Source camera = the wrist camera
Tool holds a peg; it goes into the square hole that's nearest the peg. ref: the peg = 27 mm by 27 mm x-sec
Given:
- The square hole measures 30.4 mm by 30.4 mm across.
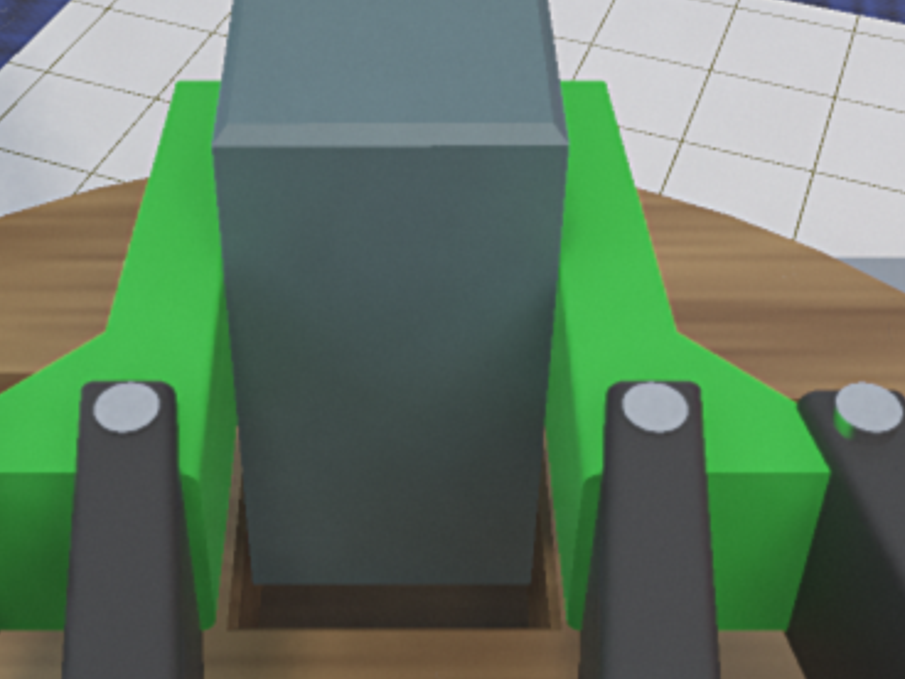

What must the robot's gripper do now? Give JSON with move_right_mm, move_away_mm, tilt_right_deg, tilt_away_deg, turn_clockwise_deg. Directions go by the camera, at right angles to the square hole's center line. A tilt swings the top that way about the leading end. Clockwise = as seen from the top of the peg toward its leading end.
{"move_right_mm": 0.3, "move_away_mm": -1.0, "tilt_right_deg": 0, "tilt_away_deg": 0, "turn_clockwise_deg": 0}
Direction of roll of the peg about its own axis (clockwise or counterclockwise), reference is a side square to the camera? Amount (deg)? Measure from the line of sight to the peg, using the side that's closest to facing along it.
clockwise, 0.1°
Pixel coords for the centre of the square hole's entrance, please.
x=394, y=497
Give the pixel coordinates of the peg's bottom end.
x=391, y=483
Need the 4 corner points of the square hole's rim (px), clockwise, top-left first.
x=258, y=389, x=529, y=389, x=551, y=622, x=237, y=622
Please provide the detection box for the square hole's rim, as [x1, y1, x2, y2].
[237, 389, 551, 622]
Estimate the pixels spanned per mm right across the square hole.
9.6
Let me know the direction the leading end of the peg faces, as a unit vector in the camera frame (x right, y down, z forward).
[0.00, 0.78, 0.63]
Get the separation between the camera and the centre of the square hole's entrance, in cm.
16.6 cm
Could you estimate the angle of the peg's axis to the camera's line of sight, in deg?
39.4°
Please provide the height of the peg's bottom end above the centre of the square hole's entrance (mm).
1.1 mm
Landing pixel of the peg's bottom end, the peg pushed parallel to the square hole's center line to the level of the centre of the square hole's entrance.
x=391, y=489
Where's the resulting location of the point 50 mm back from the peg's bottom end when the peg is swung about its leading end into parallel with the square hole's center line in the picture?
x=391, y=99
